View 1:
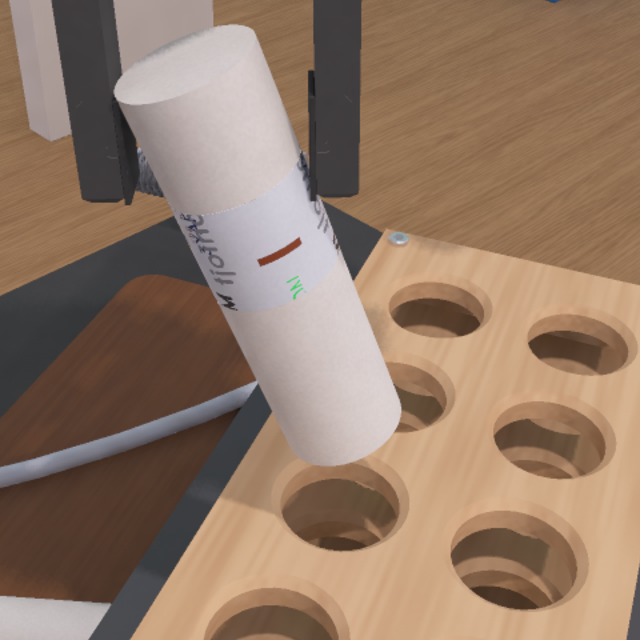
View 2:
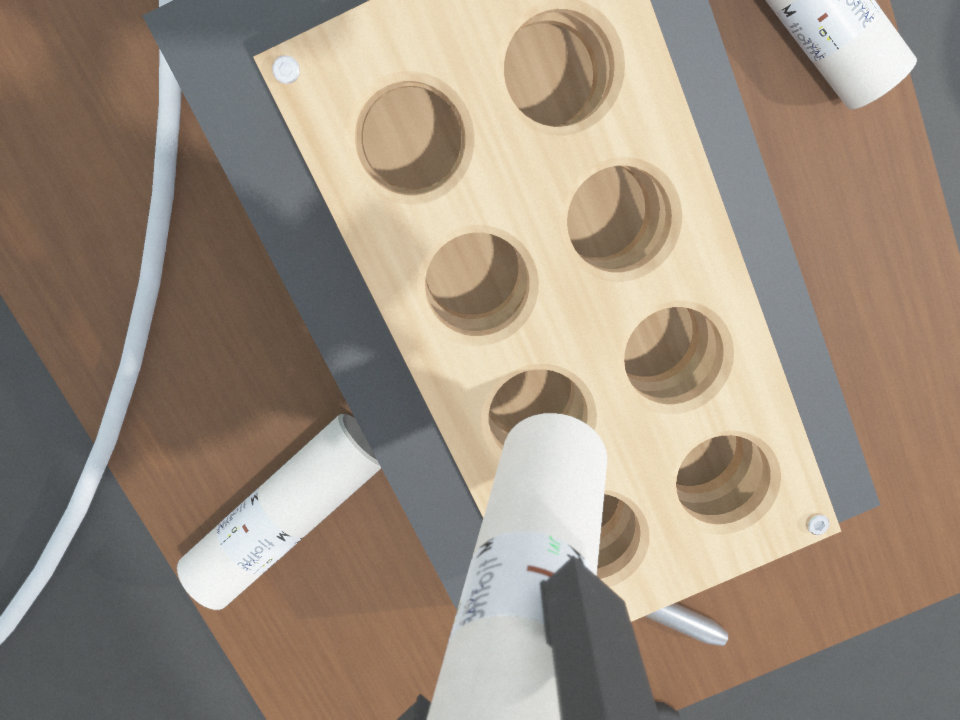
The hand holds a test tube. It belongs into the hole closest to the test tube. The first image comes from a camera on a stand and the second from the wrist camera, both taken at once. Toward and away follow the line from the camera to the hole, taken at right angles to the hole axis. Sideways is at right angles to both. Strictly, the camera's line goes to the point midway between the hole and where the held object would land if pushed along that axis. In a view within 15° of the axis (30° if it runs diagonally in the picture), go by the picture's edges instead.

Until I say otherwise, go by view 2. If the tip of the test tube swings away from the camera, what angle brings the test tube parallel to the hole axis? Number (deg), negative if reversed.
9
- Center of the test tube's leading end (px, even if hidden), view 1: (345, 424)
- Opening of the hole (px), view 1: (340, 497)
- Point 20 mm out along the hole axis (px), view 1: (344, 430)
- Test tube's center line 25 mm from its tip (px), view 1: (304, 332)
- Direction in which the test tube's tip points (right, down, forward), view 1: [0.34, 0.74, 0.58]
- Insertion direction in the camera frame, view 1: [-0.01, 0.78, 0.62]
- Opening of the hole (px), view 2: (539, 419)
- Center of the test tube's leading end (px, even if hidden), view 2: (555, 454)
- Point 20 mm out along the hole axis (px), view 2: (550, 448)
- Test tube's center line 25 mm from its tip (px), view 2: (541, 525)
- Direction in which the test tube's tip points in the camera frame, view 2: [0.19, -0.49, 0.85]
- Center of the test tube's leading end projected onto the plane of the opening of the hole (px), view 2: (541, 422)
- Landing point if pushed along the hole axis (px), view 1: (340, 501)
